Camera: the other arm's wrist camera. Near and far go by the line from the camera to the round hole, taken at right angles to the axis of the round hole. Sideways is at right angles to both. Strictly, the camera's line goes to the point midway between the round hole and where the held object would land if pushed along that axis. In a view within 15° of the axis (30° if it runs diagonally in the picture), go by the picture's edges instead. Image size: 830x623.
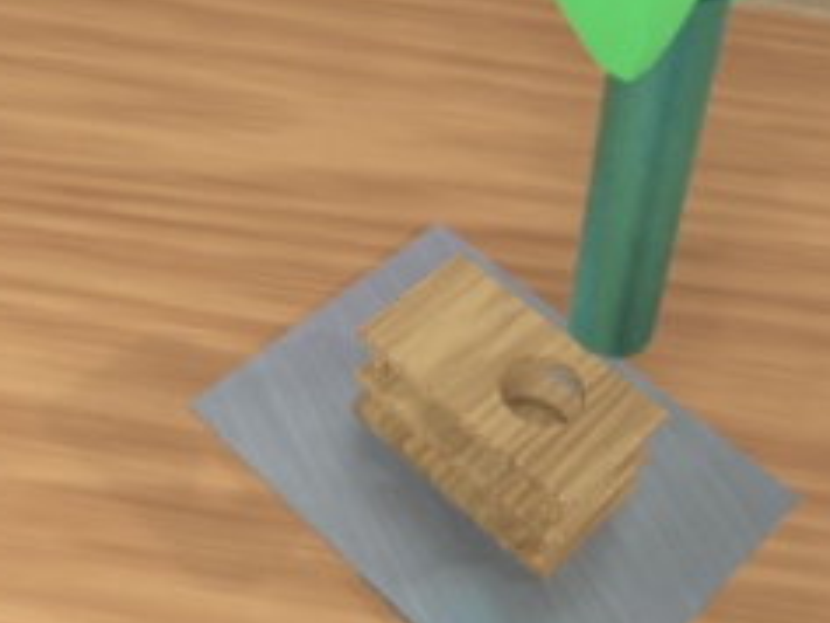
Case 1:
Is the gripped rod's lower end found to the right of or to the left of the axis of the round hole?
Right

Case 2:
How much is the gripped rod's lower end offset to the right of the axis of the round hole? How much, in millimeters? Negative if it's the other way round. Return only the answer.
11.9

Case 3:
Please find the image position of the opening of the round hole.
x=542, y=389

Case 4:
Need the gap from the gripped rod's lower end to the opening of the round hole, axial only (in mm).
37.2

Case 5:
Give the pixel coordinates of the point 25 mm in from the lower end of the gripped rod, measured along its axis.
x=623, y=255

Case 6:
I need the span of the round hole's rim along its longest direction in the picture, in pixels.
88

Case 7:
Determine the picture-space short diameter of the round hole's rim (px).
70

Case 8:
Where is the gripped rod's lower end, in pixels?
x=610, y=325

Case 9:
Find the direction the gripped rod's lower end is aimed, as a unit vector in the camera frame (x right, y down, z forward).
[0.02, 0.72, 0.70]

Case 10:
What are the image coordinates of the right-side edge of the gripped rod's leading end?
x=653, y=336

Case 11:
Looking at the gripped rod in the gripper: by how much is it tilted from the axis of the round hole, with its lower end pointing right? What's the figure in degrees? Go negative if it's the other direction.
5.4

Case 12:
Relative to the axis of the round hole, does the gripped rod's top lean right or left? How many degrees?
5.4° left

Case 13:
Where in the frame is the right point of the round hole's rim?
x=584, y=403

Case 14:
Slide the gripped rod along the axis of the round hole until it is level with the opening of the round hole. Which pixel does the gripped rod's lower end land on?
x=582, y=406

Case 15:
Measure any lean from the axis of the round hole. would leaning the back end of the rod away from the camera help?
no

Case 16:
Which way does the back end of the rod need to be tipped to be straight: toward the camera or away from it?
The back end needs to be tipped toward the camera.

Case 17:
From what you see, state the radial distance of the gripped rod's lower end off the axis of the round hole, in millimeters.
11.9
